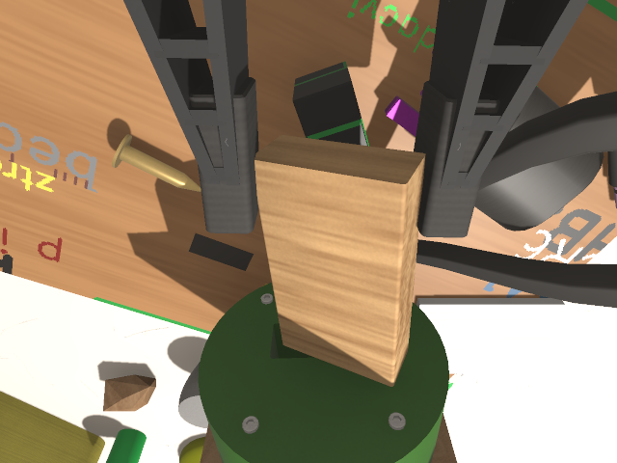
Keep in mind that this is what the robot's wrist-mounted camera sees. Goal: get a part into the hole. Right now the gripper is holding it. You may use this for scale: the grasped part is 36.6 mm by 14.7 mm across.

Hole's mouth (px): (326, 338)
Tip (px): (344, 346)
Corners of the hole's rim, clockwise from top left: (273, 323), (378, 320), (385, 355), (269, 358)
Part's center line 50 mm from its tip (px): (337, 211)
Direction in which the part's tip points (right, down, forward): [0.08, 0.81, 0.57]
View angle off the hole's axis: 41°
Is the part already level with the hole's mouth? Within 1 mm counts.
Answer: No
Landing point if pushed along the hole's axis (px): (344, 356)
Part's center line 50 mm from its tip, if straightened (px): (342, 210)
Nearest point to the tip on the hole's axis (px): (326, 328)
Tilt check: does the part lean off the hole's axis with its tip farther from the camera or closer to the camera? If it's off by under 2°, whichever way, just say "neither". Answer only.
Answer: neither
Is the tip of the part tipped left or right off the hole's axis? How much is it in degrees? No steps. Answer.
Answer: Right, 1°
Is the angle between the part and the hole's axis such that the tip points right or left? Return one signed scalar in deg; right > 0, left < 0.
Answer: 1
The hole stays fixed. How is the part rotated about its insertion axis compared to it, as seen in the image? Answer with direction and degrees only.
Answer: clockwise 28 degrees
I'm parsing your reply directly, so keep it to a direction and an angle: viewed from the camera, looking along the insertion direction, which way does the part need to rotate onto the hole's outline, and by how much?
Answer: counterclockwise 28°
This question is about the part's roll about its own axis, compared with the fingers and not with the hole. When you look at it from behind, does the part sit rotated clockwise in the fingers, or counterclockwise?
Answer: clockwise
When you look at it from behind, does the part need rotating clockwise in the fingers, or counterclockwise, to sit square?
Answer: counterclockwise
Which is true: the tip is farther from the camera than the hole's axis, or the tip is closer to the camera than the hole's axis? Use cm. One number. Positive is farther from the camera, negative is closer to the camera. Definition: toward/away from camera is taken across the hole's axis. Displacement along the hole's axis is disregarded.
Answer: -0.74
